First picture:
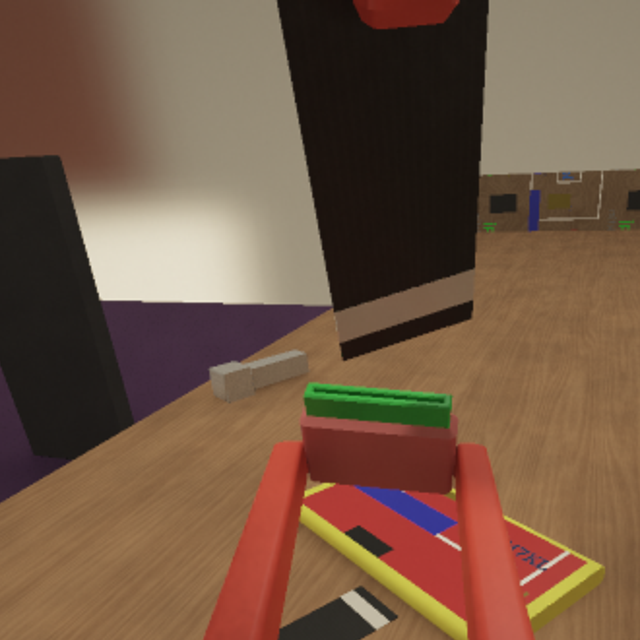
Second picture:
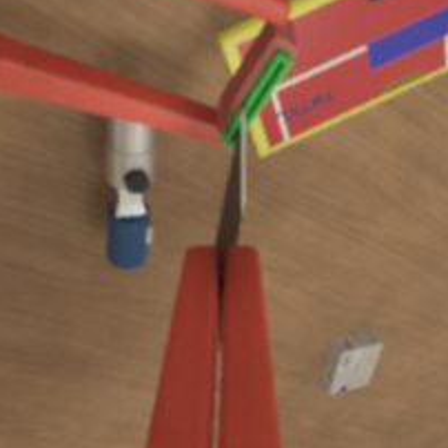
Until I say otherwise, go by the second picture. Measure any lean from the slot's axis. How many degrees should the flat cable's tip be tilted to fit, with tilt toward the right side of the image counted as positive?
-5°

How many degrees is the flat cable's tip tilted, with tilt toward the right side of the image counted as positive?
5°

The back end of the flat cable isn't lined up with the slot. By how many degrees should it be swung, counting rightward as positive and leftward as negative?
+5°

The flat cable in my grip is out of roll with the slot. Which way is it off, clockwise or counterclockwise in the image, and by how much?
Counterclockwise, by 30°.

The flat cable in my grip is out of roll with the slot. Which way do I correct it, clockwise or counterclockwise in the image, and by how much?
Clockwise, by 30°.

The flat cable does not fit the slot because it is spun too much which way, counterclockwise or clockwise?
counterclockwise

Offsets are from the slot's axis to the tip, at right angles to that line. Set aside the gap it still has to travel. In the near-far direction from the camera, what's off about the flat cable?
It's too far from the camera.

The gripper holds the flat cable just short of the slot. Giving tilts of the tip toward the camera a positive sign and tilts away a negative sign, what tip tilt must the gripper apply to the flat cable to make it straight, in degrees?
+5°

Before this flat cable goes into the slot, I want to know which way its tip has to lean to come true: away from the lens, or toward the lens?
Toward the lens

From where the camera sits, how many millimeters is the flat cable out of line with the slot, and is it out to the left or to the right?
2.7 mm, to the left
